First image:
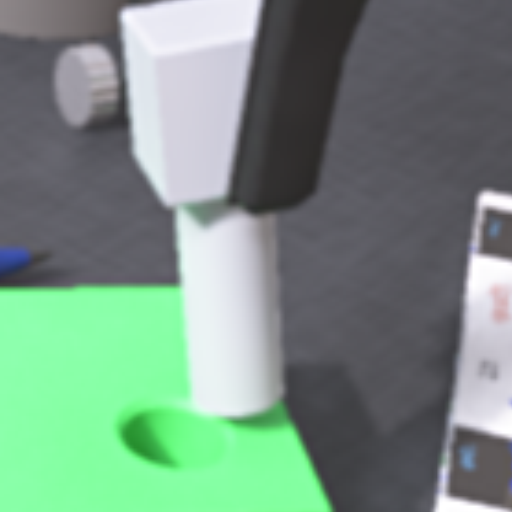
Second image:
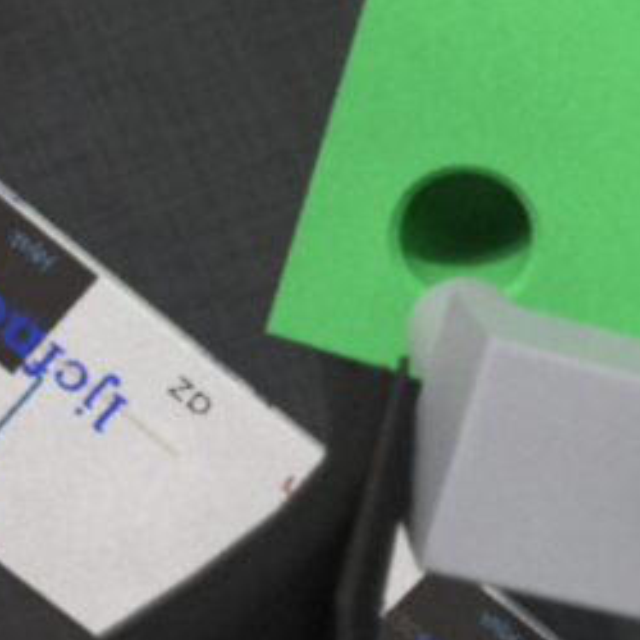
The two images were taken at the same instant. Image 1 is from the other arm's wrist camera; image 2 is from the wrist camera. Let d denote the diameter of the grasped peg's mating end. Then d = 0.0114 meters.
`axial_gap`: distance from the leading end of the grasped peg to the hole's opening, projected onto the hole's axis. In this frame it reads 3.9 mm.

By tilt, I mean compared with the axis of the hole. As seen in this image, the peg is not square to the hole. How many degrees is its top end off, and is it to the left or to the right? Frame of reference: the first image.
14 degrees, to the left
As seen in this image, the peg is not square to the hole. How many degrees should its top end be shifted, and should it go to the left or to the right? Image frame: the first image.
14 degrees, to the right
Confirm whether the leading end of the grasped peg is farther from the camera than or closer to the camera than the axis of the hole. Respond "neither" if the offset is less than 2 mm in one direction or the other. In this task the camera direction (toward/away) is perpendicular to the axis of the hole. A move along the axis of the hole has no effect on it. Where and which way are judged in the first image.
Farther
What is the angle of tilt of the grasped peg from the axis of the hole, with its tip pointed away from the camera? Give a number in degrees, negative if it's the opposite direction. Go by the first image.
-5
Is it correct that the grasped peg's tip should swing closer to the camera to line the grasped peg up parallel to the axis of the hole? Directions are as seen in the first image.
No
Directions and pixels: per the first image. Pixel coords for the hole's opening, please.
[175, 432]
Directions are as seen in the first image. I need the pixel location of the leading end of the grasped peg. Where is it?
[237, 393]
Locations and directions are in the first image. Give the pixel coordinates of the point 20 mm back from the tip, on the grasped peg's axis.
[227, 246]
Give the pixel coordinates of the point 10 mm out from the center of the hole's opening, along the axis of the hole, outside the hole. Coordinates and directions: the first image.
[187, 366]
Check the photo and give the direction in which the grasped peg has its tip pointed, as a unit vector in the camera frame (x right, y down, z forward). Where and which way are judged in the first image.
[0.15, 0.81, 0.56]
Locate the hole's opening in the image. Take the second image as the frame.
[465, 239]
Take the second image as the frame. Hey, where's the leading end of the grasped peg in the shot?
[463, 334]
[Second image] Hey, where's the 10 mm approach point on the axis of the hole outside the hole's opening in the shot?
[459, 272]
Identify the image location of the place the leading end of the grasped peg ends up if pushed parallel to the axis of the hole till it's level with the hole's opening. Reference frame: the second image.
[465, 320]
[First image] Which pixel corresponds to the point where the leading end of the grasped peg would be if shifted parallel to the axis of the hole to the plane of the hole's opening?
[232, 418]
